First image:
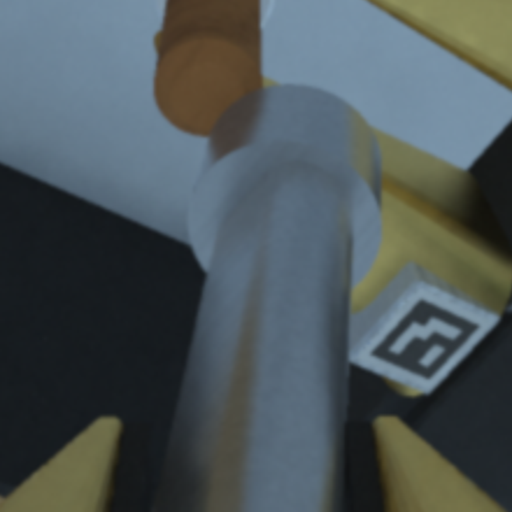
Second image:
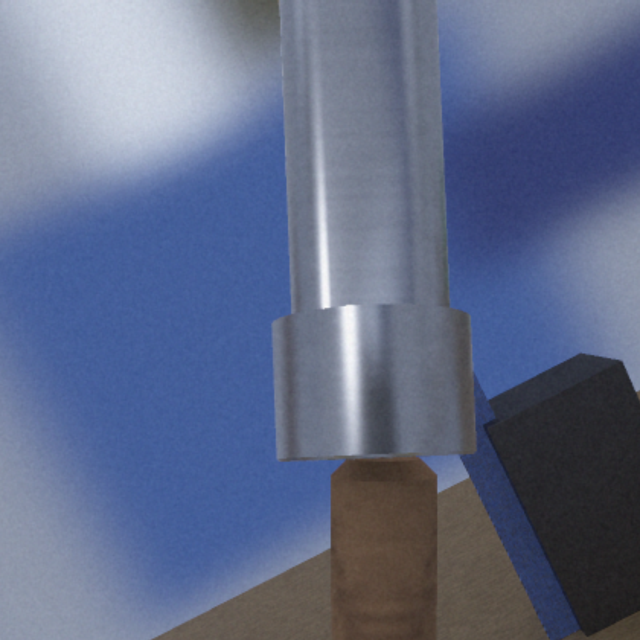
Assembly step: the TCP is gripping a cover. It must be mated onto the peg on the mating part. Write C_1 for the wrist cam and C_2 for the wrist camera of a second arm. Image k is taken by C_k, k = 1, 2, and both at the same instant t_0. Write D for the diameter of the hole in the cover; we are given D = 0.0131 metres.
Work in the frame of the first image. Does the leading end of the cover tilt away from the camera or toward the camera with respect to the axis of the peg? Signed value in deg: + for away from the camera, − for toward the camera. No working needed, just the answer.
1

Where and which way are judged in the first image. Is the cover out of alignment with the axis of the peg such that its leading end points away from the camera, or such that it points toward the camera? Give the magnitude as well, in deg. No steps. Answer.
away, 1°

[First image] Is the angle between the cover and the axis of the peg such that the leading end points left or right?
right

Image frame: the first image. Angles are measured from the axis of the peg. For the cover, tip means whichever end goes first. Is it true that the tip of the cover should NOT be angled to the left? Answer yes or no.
no

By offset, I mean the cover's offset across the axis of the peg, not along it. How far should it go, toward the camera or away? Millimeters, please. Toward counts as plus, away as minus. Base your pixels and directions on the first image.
+7.8 mm

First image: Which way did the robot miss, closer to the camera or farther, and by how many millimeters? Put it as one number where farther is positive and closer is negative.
+7.8 mm
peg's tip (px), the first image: (207, 96)
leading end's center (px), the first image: (293, 163)
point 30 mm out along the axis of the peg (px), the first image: (197, 251)
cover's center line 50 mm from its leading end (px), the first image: (248, 483)
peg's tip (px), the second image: (384, 458)
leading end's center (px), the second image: (376, 457)
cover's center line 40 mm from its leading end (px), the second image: (360, 62)
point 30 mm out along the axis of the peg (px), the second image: (384, 191)
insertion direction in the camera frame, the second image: [0.00, 1.00, 0.07]
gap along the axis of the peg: 1.1 mm
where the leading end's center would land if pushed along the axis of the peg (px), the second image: (376, 469)
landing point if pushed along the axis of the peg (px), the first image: (292, 158)
